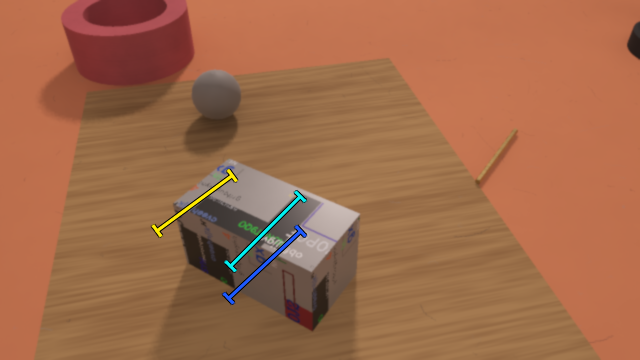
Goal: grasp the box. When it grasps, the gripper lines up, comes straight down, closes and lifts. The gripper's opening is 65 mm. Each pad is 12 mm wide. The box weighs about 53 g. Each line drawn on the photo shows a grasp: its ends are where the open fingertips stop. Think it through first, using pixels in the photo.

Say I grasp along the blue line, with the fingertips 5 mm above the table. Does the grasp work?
Open fingertips: [228, 298] and [300, 231]
Way in: clear.
The fingers overlap it by 44 mm from their tips.
Width at the pads: 48 mm
Once gripped, the pads press on it head-on.
Weight: about 53 g
Center of mass: [268, 239], 2 mm horizontally from the middle of where it's gripped
The pads can hold that.
Answer: Yes.
